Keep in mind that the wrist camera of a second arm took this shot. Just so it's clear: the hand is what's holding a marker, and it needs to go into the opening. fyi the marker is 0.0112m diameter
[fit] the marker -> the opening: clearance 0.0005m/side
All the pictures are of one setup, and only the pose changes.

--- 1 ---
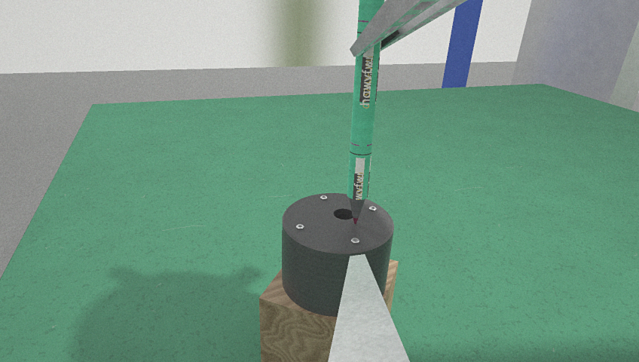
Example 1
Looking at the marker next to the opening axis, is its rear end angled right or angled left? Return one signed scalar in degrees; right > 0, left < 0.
-1
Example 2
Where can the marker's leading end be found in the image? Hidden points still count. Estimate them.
[355, 223]

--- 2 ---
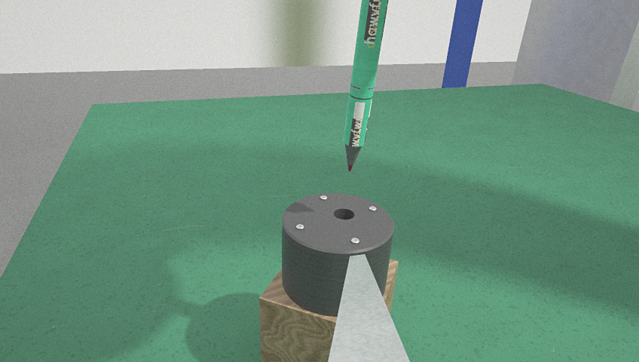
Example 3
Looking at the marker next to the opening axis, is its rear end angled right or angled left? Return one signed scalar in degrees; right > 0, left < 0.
3
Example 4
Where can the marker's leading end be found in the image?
[349, 170]

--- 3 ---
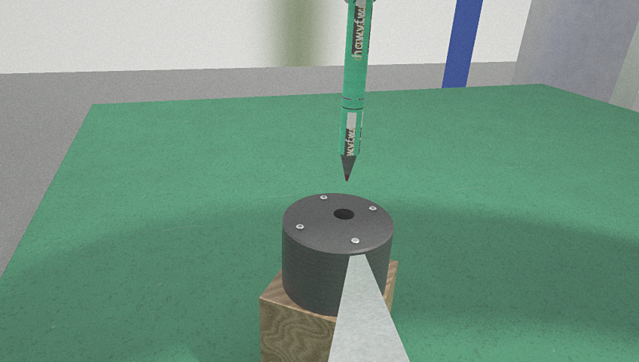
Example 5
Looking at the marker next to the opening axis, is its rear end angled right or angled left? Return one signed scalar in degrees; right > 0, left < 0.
0
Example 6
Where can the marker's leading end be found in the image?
[346, 181]

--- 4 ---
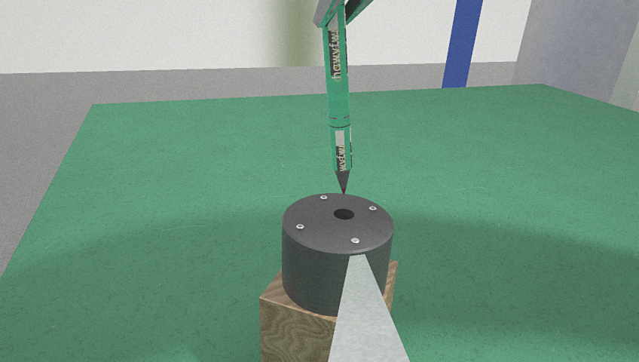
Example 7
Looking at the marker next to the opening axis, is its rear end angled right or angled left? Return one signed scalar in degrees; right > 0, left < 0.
-7
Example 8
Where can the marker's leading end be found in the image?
[343, 193]

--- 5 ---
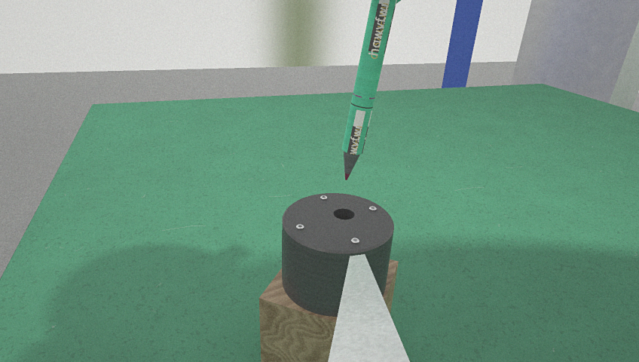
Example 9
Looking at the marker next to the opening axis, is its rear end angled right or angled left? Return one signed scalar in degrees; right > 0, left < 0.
7
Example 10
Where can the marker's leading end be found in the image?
[346, 179]
